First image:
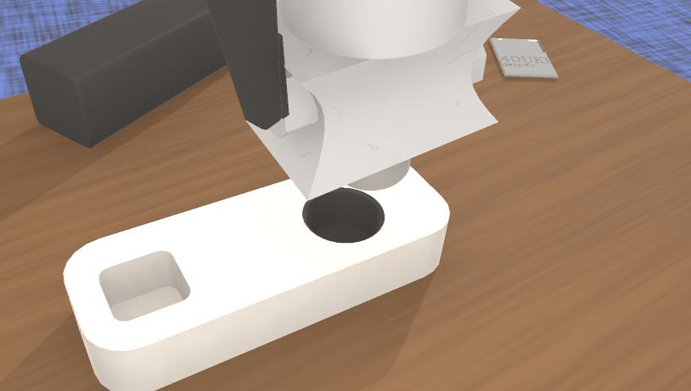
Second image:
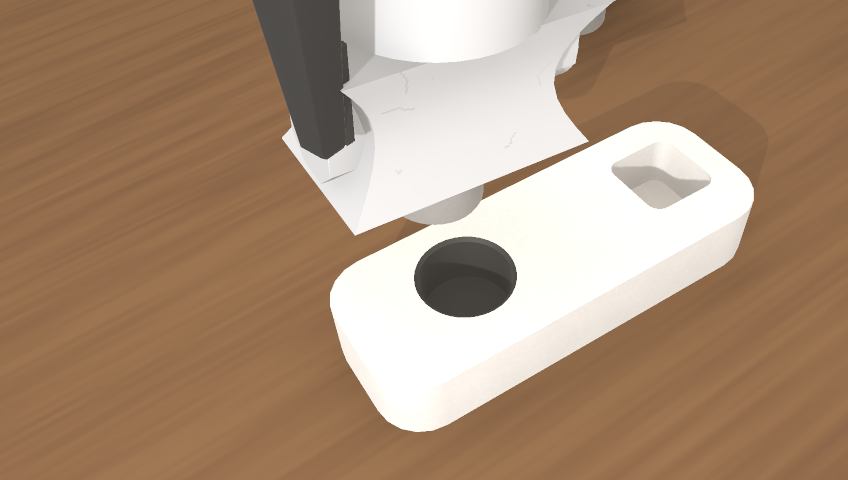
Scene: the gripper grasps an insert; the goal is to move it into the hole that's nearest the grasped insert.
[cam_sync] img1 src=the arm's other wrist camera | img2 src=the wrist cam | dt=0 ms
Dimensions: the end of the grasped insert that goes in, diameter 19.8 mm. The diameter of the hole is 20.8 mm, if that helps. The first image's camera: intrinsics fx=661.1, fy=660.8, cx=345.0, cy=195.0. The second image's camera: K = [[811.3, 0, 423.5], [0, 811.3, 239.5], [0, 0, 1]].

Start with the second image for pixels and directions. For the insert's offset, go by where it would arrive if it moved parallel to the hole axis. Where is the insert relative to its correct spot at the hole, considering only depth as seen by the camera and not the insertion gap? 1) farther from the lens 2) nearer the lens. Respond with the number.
1
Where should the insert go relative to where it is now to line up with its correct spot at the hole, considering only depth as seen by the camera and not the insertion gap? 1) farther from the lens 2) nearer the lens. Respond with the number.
2
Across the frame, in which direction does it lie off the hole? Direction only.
left
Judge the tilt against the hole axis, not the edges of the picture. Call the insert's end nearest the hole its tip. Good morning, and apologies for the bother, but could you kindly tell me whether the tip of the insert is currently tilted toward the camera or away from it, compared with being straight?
Toward
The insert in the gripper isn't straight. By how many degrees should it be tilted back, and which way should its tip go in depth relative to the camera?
4°, tip away from the camera
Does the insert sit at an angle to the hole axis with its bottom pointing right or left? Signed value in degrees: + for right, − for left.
-4
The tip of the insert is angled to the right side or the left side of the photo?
It is angled to the left side.
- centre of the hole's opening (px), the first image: (343, 214)
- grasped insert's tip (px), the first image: (370, 164)
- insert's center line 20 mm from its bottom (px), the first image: (371, 98)
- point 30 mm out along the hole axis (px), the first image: (350, 122)
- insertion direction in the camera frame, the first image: [-0.06, 0.76, 0.65]
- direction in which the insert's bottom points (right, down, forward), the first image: [0.01, 0.71, 0.71]
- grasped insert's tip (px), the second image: (434, 192)
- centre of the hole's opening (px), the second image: (465, 275)
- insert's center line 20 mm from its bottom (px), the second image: (434, 112)
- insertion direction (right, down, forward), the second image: [0.08, 0.65, 0.75]
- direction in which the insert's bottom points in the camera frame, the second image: [0.01, 0.71, 0.71]
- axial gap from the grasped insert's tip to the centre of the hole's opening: 21 mm
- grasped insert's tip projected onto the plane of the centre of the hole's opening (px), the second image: (440, 259)
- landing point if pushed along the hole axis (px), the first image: (363, 227)
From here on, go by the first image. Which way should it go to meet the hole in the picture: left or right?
Left
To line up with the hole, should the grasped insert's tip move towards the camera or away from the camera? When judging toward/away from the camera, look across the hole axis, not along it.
away
